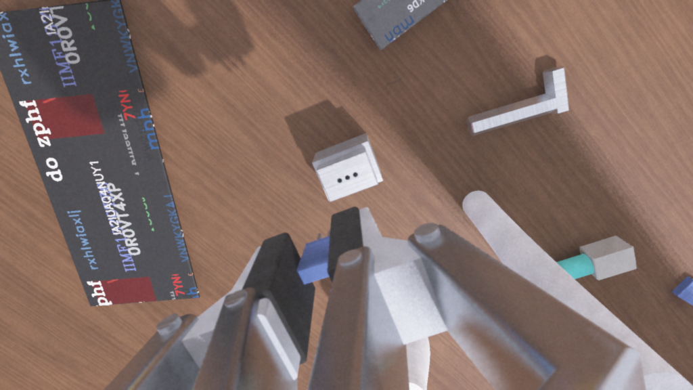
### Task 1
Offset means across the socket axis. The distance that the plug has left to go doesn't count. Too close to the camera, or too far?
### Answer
Too far.
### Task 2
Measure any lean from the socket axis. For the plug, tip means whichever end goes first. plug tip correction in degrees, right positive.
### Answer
-2.9
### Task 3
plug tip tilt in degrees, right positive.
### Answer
2.9
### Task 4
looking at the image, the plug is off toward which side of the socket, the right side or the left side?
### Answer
the left side
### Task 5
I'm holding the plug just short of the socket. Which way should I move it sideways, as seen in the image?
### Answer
Right.
